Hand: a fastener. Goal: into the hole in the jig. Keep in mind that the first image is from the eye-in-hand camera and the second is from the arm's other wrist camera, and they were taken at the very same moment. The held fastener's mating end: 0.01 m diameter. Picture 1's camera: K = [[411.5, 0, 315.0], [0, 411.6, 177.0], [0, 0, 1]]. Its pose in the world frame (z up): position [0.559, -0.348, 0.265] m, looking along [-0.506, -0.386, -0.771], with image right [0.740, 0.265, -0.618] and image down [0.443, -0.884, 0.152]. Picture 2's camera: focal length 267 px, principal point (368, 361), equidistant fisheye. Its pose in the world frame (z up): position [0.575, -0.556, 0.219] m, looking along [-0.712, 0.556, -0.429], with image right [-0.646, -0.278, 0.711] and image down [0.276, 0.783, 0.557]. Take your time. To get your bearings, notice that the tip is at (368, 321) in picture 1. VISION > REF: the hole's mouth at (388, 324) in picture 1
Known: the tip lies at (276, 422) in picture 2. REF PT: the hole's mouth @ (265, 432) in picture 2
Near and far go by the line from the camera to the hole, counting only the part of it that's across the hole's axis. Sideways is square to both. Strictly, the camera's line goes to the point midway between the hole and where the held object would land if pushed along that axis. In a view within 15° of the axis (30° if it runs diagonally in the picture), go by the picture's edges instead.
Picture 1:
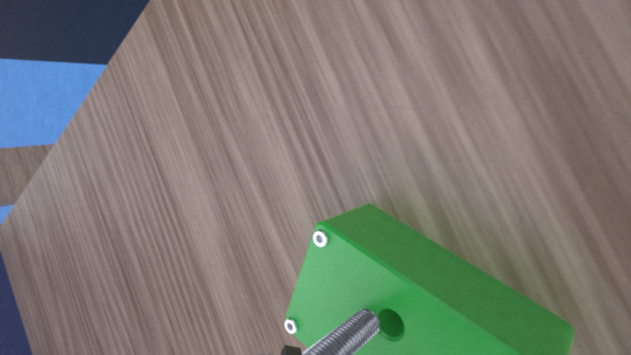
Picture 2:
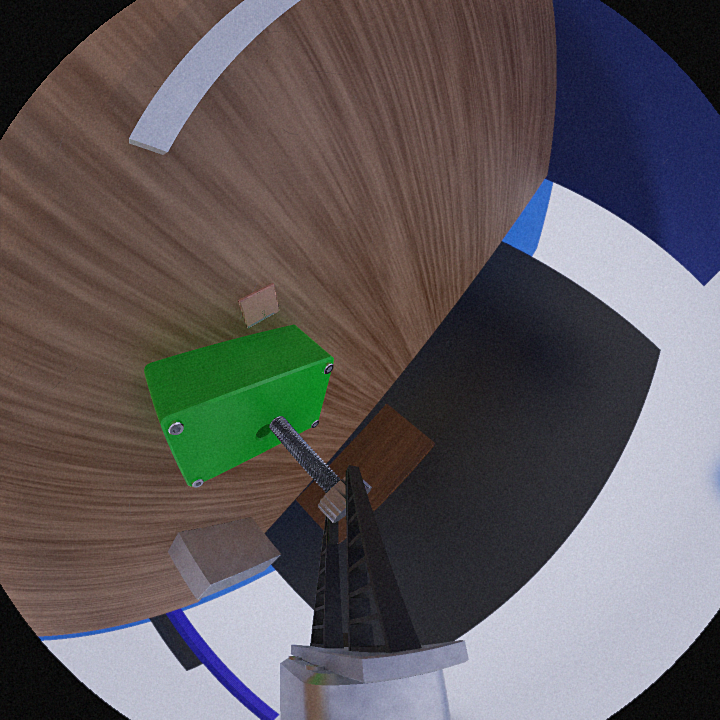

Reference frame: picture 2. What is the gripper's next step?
Shift the fastener 0.0080 m left and 0.0011 m away from the camera. Then slide it straight in.
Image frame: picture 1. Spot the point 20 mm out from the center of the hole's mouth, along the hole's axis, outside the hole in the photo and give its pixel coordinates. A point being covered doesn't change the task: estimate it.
(357, 351)
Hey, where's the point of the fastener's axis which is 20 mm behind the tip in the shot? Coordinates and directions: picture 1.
(336, 347)
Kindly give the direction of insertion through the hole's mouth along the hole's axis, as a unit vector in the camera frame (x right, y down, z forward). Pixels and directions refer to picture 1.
[0.62, -0.15, 0.77]
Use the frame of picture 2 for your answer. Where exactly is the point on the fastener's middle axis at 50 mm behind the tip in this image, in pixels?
(341, 494)
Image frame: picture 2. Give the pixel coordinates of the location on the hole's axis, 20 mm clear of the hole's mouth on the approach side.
(287, 460)
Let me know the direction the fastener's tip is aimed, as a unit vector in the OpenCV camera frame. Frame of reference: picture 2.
[-0.71, -0.56, 0.43]
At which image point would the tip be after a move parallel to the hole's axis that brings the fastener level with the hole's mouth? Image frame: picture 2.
(276, 422)
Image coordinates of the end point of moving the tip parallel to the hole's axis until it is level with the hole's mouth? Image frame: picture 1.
(368, 321)
